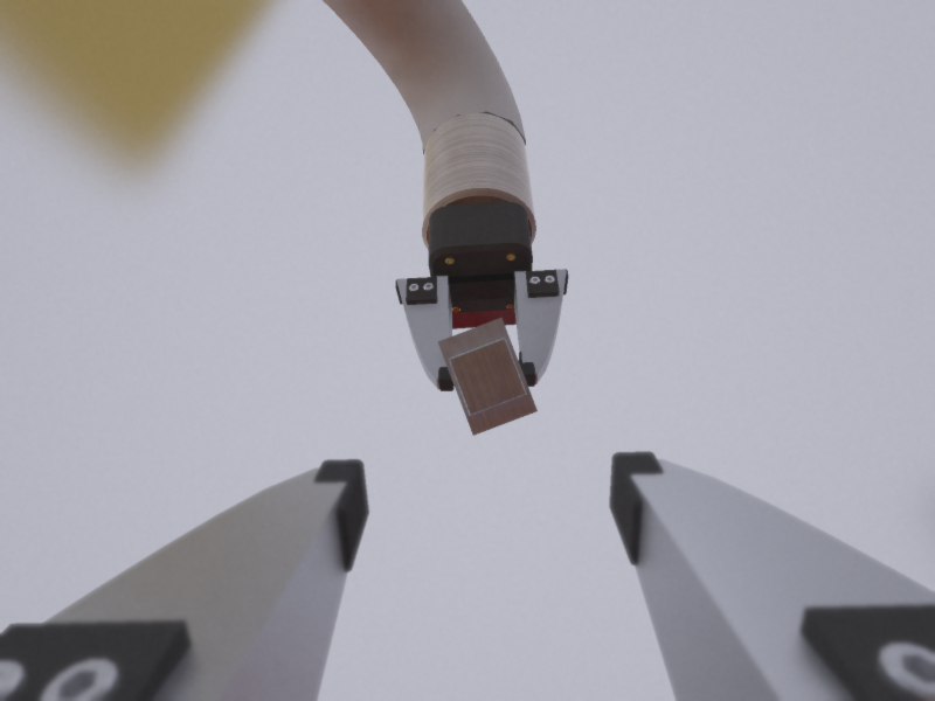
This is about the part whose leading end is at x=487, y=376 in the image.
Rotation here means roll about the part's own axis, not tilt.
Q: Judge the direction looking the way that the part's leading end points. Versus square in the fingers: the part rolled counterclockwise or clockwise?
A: Clockwise
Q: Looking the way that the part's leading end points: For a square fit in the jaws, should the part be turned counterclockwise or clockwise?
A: Counterclockwise
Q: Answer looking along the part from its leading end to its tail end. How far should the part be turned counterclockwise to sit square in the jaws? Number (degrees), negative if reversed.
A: -18
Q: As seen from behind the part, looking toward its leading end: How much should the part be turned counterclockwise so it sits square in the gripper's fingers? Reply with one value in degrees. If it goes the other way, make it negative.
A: 18
